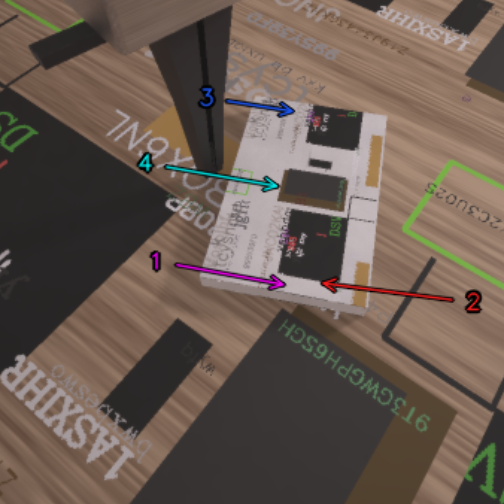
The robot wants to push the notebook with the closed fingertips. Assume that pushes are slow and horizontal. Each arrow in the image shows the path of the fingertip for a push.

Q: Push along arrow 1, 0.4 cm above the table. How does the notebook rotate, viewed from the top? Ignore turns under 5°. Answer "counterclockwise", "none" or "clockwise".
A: counterclockwise

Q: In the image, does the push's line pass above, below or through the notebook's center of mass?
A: Below it

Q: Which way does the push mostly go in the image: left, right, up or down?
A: right

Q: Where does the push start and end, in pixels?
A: From [176, 264] to [282, 284]
